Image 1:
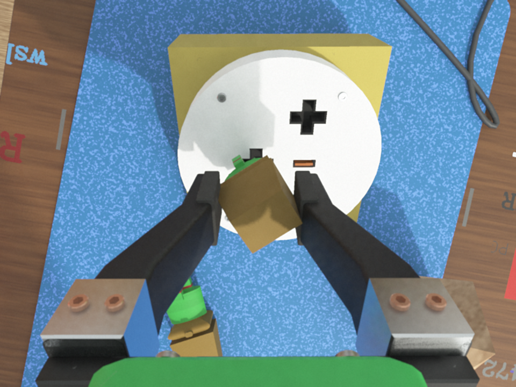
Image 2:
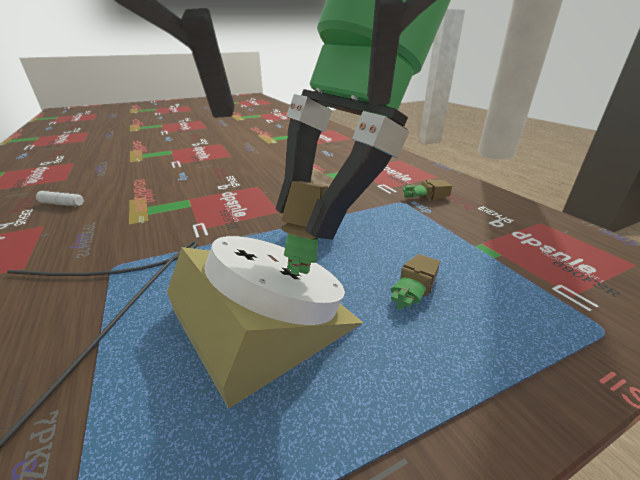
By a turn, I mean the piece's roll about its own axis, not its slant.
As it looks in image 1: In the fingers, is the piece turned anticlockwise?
yes
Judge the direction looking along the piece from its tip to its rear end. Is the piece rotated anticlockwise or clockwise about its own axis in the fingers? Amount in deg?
clockwise, 31 deg
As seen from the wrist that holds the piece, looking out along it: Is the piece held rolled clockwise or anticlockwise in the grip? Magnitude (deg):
anticlockwise, 31 deg
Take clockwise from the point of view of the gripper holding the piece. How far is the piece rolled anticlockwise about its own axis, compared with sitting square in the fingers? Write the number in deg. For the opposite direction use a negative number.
31
